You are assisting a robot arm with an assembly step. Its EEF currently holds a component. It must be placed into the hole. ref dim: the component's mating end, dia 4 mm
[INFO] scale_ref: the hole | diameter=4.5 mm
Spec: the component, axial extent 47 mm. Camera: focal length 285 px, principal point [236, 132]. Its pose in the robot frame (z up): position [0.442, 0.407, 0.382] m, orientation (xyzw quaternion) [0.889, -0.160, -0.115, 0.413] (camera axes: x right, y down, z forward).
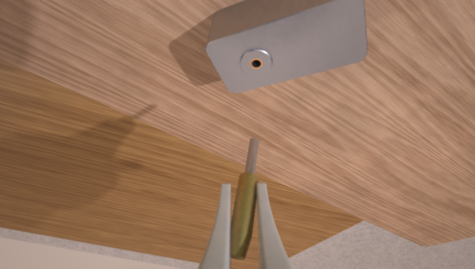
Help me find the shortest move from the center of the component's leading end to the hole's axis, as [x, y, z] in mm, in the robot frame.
[1.8, 6.6, 0.0]
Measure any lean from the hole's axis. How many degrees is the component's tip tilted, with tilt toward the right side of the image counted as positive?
5°
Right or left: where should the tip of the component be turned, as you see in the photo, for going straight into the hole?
left
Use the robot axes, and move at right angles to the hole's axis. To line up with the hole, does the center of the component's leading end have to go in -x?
no
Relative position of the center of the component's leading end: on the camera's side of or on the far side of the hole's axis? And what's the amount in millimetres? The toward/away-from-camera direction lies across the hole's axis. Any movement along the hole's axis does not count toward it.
6.8 mm to the far side
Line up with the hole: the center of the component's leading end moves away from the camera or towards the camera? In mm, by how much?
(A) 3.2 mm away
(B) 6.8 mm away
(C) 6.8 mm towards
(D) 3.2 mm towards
C
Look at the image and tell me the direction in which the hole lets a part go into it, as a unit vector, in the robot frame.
[0.00, 0.00, -1.00]
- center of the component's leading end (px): [254, 139]
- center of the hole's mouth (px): [256, 63]
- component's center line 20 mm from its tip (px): [248, 182]
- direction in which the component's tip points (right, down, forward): [0.16, -0.78, 0.61]
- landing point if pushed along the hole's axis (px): [257, 74]
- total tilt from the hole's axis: 5 degrees
